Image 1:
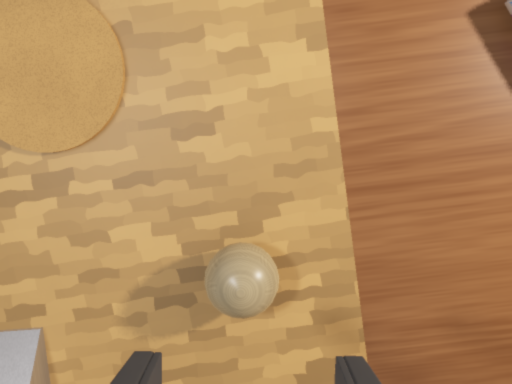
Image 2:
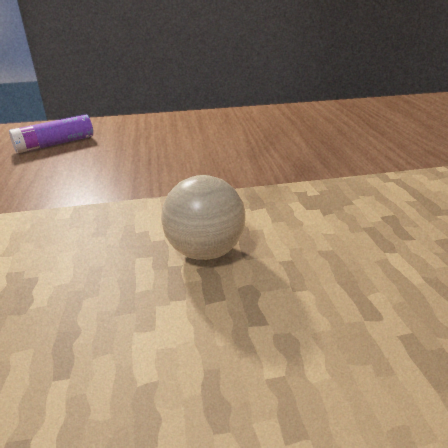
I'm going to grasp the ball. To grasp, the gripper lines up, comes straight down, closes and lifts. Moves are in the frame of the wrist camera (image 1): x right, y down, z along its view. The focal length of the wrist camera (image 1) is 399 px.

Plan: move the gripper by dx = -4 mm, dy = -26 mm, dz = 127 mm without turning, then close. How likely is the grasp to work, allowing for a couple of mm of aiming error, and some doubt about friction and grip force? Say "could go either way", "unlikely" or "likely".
unlikely
